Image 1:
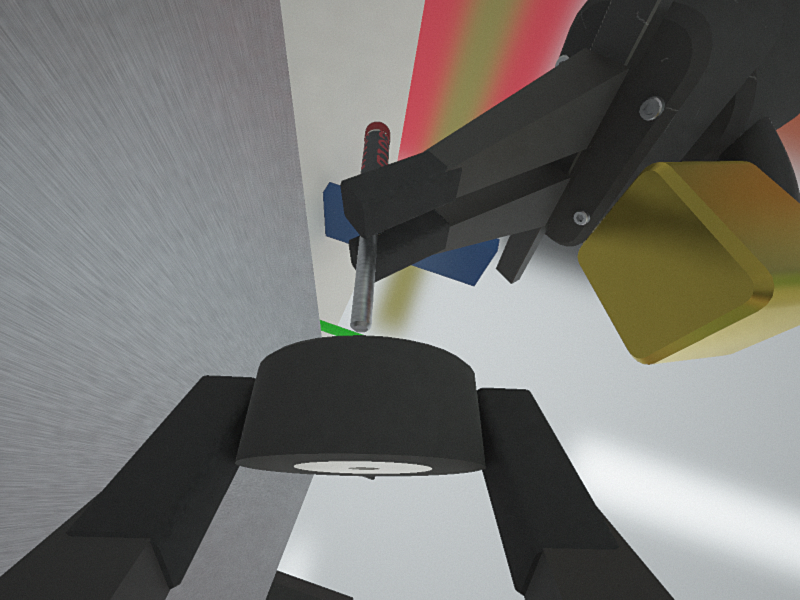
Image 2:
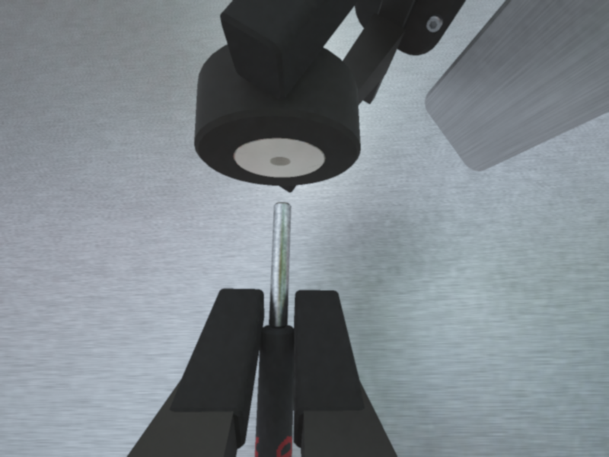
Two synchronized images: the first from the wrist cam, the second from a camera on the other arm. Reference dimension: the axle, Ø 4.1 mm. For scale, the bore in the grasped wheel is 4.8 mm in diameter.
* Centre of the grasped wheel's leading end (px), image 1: (369, 378)
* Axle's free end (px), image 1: (360, 329)
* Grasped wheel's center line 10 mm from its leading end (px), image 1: (365, 439)
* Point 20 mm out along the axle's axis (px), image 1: (350, 443)
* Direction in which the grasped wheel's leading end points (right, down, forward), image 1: [0.01, -0.85, 0.53]
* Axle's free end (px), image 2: (282, 203)
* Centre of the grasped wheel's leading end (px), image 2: (280, 161)
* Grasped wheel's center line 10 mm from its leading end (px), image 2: (280, 121)
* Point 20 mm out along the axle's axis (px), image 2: (285, 123)
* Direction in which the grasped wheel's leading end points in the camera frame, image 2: [0.02, 0.99, -0.15]
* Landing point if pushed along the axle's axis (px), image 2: (278, 200)
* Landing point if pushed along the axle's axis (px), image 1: (372, 331)
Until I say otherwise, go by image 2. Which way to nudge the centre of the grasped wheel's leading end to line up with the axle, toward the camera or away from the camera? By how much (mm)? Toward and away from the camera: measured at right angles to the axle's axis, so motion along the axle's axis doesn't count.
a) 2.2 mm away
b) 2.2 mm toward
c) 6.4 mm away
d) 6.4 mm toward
a
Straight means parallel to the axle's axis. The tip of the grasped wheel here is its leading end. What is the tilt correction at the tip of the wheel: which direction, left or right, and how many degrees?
Left, 2°
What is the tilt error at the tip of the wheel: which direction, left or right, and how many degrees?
Right, 2°
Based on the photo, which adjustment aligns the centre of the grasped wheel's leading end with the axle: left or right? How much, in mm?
0.9 mm right
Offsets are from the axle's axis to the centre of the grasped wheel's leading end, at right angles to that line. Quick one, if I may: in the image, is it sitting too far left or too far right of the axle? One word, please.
left
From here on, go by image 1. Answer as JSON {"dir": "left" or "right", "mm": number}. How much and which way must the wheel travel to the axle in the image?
{"dir": "left", "mm": 2.3}
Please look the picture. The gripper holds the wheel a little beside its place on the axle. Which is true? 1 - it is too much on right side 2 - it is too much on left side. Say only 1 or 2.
1
